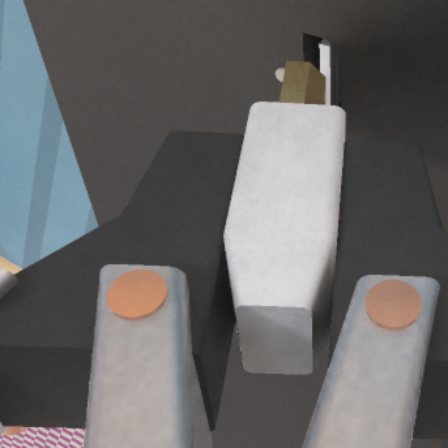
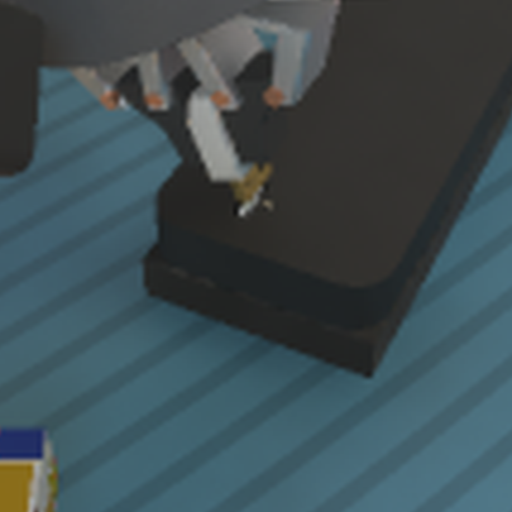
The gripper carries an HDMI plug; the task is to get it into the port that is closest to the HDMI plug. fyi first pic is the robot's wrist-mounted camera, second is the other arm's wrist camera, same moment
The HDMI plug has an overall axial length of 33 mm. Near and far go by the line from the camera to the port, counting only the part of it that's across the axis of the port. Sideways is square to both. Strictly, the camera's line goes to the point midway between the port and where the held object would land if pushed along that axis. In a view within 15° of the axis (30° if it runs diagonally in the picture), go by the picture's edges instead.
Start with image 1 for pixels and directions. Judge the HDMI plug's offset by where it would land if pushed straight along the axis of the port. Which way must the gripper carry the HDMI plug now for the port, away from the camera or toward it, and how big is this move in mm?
Toward the camera, 1.0 mm.
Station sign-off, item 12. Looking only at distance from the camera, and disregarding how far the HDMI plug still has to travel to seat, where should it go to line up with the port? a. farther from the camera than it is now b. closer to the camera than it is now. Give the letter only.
b
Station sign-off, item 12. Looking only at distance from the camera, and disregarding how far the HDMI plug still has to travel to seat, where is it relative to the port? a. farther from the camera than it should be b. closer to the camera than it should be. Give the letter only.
a
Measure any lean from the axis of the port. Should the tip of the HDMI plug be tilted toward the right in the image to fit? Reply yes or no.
yes
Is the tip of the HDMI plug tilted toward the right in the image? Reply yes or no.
no
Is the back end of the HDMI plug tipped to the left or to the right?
right
